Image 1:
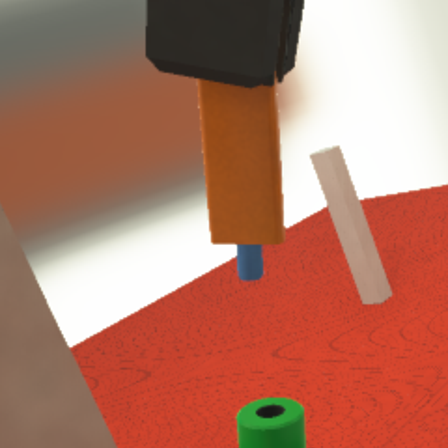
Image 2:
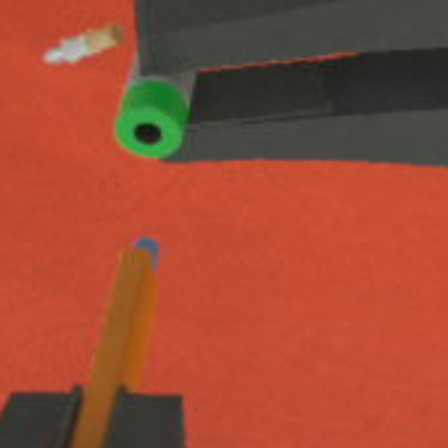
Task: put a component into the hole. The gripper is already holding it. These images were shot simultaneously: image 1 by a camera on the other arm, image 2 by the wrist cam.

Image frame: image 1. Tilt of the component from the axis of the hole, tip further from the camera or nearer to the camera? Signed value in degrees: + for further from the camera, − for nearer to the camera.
0

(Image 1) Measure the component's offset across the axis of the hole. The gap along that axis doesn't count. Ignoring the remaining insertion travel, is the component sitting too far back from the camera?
No.

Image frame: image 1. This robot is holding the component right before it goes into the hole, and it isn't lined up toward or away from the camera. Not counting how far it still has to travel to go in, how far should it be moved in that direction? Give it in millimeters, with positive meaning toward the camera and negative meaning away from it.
-3 mm

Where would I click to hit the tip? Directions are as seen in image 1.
(251, 277)

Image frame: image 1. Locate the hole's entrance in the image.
(270, 411)

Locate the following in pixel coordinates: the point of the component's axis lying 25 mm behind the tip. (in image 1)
(239, 105)

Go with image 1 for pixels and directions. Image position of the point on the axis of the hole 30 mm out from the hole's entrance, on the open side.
(258, 228)

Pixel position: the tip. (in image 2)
(146, 245)

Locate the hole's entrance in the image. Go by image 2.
(147, 133)

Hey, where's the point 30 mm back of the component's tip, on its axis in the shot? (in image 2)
(103, 428)

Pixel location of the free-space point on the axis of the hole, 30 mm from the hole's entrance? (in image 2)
(109, 276)

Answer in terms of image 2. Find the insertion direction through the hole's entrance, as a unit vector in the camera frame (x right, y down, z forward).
[0.01, -0.61, 0.79]

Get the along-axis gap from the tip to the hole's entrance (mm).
23 mm

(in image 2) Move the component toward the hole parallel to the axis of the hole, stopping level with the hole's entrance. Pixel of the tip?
(172, 137)

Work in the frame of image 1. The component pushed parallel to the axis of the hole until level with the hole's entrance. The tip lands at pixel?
(261, 422)
